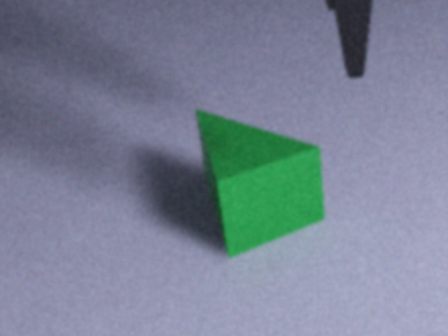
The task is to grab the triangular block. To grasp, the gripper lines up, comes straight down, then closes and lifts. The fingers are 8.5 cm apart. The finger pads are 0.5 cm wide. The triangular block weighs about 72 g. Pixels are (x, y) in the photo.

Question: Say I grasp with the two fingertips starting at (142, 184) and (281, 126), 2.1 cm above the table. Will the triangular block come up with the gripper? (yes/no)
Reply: yes
